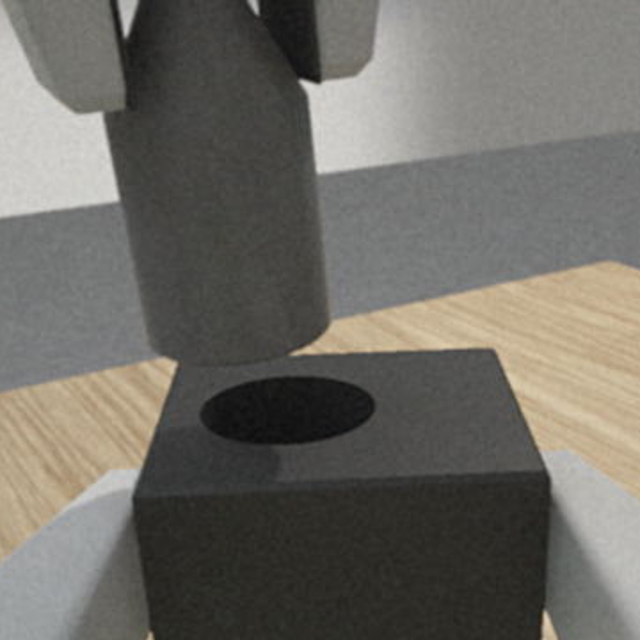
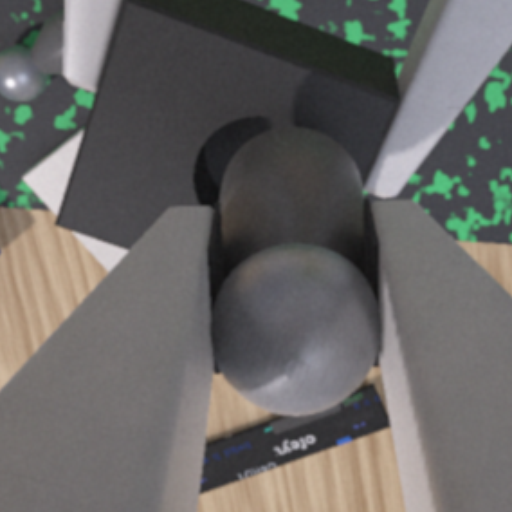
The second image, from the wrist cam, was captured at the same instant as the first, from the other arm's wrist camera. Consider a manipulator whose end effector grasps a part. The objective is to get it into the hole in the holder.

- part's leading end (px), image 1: (240, 331)
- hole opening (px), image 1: (288, 408)
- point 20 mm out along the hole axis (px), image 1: (277, 250)
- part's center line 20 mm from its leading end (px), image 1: (214, 156)
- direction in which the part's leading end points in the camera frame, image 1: [0.06, 0.87, 0.49]
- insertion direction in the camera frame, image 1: [0.01, 0.89, 0.46]
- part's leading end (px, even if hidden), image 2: (292, 193)
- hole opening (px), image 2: (260, 180)
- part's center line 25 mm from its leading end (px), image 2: (294, 259)
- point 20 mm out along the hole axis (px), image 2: (249, 228)
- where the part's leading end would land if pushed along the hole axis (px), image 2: (296, 167)
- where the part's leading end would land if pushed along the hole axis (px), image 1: (249, 423)
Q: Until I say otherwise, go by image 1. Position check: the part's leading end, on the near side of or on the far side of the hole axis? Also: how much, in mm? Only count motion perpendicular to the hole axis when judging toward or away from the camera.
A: 4 mm to the near side
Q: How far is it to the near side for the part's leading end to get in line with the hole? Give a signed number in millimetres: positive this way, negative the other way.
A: -4
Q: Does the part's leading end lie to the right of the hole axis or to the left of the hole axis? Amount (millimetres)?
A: 5 mm left
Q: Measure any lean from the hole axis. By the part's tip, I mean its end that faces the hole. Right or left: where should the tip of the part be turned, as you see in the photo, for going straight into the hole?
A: left
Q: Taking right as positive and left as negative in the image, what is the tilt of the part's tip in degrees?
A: 3°
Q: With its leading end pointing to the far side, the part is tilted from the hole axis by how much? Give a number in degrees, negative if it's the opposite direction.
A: 2
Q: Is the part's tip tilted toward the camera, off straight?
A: No.
